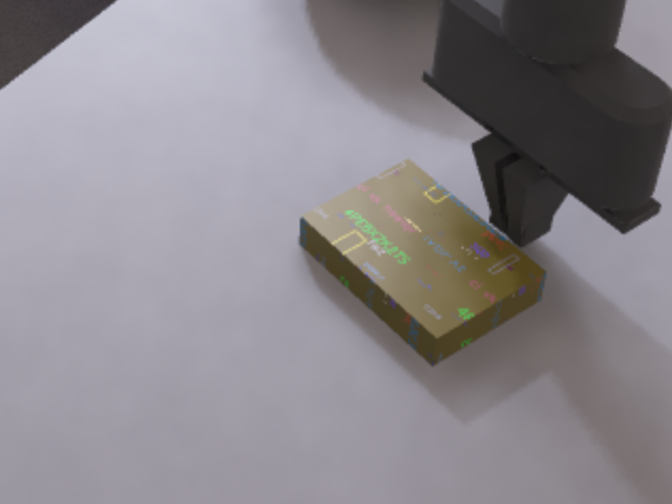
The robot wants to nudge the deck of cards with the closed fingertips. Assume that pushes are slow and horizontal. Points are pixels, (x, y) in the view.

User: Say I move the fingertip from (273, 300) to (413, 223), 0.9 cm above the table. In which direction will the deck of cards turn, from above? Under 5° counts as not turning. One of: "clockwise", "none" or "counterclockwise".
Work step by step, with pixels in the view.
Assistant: In the view, it goes mostly right.
The center of mass is at (420, 257).
The push's line passes above the center of mass.
Pushing right, above the center of mass, turns it clockwise.
Answer: clockwise
